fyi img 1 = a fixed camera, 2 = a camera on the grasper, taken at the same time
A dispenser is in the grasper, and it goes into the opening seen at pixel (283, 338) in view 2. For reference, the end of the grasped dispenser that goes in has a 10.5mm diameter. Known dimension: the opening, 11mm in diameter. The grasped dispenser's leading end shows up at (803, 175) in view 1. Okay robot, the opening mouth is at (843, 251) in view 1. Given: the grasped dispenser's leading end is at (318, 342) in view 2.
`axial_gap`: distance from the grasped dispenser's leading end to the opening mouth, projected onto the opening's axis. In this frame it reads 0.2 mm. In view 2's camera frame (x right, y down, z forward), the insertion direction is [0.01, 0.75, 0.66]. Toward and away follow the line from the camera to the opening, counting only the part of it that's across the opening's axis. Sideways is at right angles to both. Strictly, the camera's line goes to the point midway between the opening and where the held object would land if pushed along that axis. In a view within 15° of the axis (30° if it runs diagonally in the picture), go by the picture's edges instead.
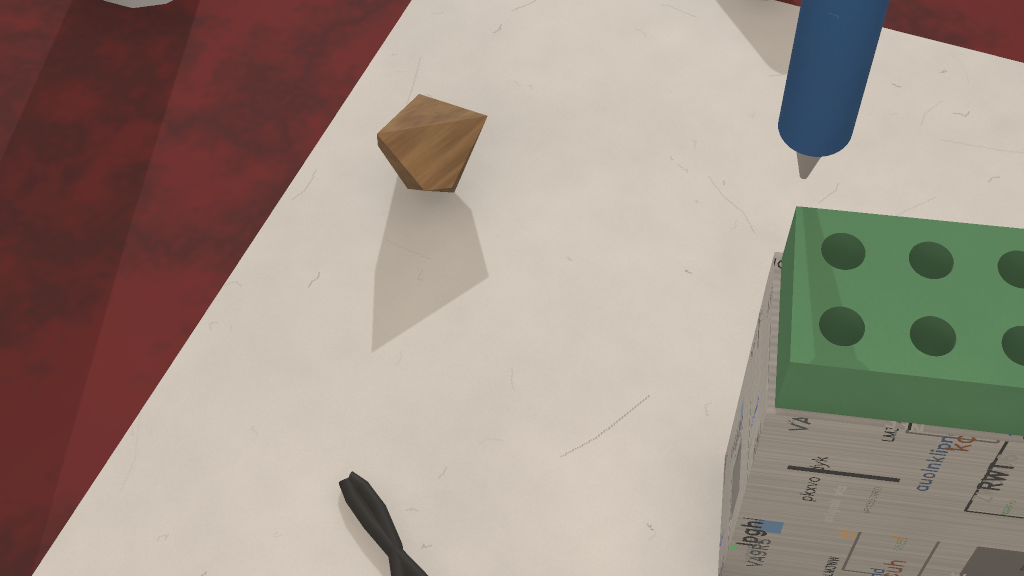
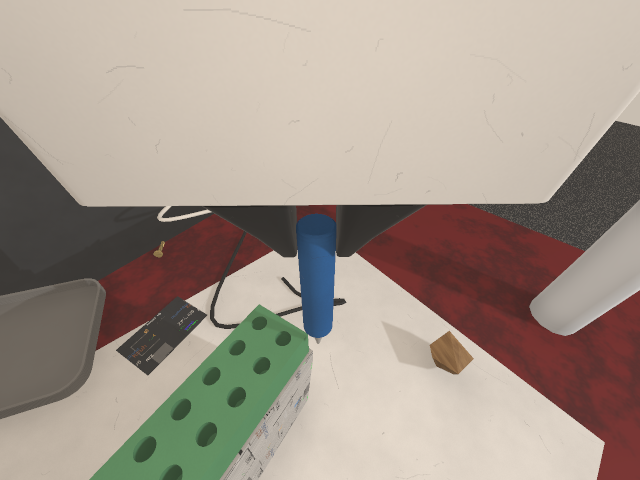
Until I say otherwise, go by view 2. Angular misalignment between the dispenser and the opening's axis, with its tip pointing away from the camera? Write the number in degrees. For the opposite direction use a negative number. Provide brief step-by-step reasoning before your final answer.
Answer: If it were straight, the dispenser would be seen about 28° from end-on
It's seen about 30° from end-on
Its rear end leans 30 - 28 = 2° further from the camera, so its tip points nearer to the camera
So: -2

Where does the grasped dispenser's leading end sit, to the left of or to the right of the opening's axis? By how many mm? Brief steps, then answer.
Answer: Tip at (318, 342), opening at (283, 338)
Gap along the axis ≈ 0.2 mm
Pushed straight in, it lands at (318, 342)
Its miss has a component of 34.7 px to the right
Scale that way ≈ 1.49 px/mm
Offset = 34.7 / 1.49 = 23.3 mm
So: 23.3 mm right

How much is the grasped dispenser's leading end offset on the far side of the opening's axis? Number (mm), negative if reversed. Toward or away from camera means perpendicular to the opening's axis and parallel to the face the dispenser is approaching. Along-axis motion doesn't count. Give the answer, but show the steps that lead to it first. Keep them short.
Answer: View 2: tip at (318, 342), opening at (283, 338)
View 1: tip at (803, 175), opening at (843, 251)
Let g be the gap along the axis, d the offset away from view 2's camera, and s the offset to the right in view 2
s ≈ 23.3 mm
In view 2 it looks -8.1 mm out along the axis: 0.49 g + 0.86 d - 0.1 s = -8.1
In view 1 it looks 15.3 mm out along the axis: 0.56 g - 0.69 d + 0.45 s = 15.3
Solving: g = 0.2 mm, d = -6.8 mm
So: -6.8

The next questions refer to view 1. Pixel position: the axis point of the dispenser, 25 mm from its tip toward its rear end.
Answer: (817, 117)

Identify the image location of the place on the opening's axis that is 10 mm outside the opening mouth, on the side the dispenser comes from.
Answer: (851, 229)

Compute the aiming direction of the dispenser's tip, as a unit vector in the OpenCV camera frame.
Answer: [0.06, 0.49, 0.87]

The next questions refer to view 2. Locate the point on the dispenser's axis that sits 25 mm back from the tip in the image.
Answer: (317, 321)

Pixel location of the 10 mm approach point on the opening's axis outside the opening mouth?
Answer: (281, 330)

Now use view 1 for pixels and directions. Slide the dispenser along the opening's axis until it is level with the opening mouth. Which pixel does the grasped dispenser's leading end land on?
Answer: (803, 176)

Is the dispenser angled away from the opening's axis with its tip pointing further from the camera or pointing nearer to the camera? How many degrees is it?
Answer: 1° further

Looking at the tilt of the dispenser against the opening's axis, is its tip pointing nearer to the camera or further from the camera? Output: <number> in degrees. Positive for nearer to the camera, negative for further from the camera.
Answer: -1
